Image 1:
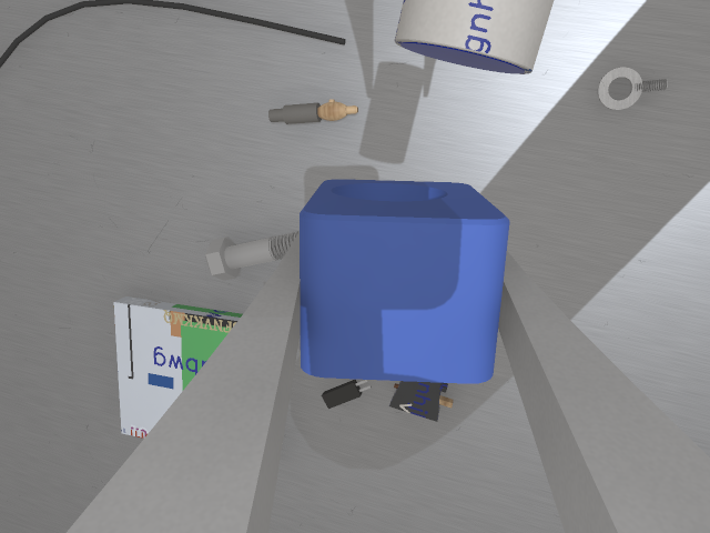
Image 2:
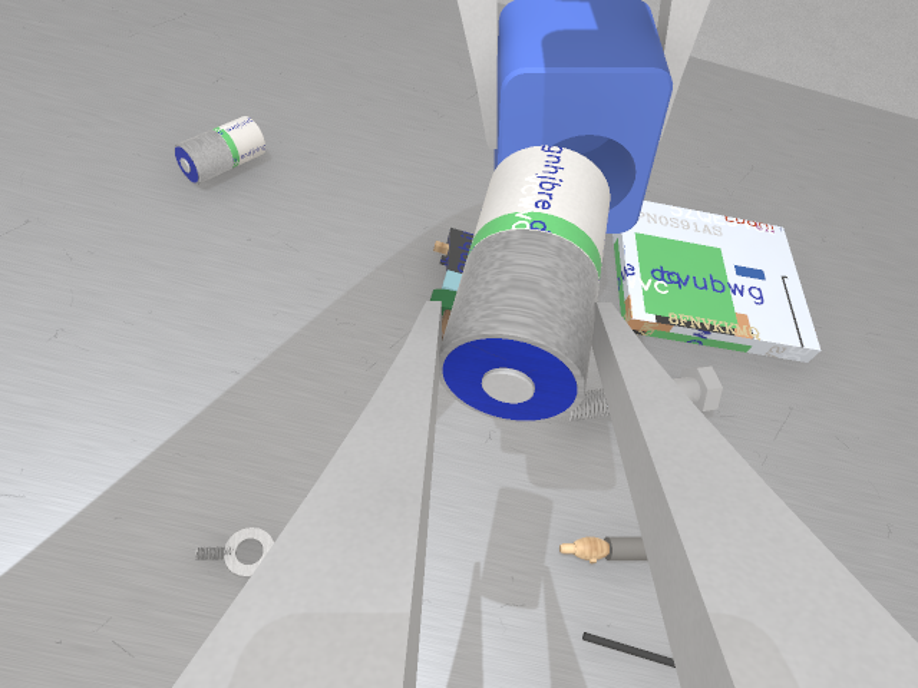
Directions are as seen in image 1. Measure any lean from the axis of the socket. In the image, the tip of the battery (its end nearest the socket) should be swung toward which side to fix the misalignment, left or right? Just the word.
right

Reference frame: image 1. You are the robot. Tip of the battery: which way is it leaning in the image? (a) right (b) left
b

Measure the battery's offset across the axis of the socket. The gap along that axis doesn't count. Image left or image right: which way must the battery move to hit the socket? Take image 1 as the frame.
Image left

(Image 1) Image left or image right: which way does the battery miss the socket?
Image right

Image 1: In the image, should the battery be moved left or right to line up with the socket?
Left

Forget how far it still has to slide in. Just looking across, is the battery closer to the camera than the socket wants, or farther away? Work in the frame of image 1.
closer

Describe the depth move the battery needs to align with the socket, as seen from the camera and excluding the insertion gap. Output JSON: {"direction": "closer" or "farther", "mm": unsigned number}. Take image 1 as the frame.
{"direction": "farther", "mm": 17.0}

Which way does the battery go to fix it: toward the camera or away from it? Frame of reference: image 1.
Away from the camera, 17.0 mm.
